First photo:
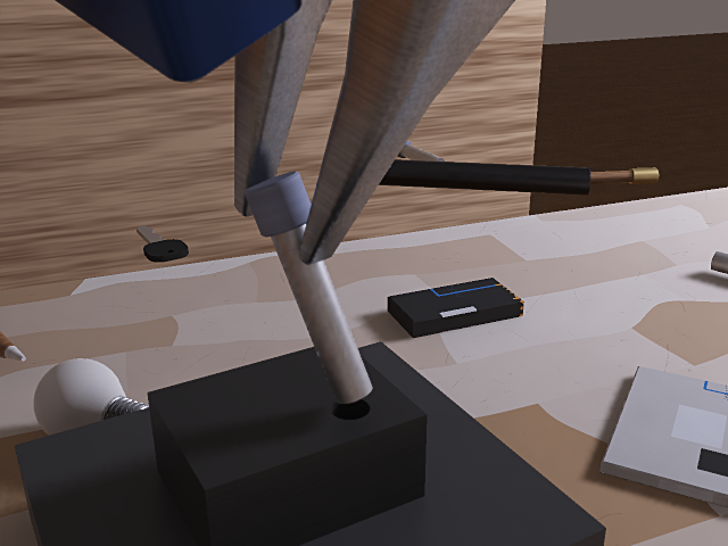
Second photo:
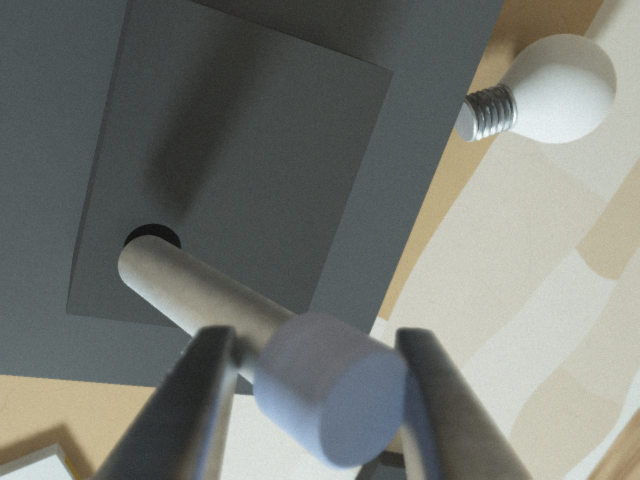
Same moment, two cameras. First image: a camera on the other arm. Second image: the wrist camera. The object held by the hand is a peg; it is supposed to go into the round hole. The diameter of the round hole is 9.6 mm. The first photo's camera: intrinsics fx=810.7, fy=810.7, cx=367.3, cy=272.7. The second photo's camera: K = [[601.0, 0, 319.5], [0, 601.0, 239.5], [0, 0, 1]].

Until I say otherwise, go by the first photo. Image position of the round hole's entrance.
x=350, y=408
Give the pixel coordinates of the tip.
x=354, y=393
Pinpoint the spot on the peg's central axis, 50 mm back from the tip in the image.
x=276, y=195
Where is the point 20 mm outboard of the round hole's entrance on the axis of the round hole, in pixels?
x=348, y=334
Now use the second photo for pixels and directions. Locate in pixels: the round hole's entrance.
x=152, y=249
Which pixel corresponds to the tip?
x=146, y=262
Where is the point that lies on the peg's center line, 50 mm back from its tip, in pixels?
x=344, y=395
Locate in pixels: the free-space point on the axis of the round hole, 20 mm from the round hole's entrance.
x=161, y=308
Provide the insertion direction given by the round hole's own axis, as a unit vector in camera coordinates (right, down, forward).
[-0.30, -0.40, 0.86]
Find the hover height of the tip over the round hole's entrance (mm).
5 mm
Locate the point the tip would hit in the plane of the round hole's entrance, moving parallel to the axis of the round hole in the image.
x=144, y=250
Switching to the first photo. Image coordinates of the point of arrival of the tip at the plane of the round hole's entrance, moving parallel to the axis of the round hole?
x=354, y=410
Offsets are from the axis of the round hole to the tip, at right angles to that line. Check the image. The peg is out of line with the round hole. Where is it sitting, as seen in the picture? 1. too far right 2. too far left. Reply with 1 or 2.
1
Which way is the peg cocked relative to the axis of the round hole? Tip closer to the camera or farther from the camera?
closer
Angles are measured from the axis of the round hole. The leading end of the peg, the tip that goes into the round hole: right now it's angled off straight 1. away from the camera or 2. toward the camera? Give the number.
2
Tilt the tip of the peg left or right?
Left
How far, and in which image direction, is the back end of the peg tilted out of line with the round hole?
19° to the left
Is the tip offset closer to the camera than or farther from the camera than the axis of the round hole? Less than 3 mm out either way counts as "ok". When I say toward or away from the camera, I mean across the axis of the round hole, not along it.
ok
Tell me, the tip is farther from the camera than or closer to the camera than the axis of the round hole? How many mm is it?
closer, 1 mm
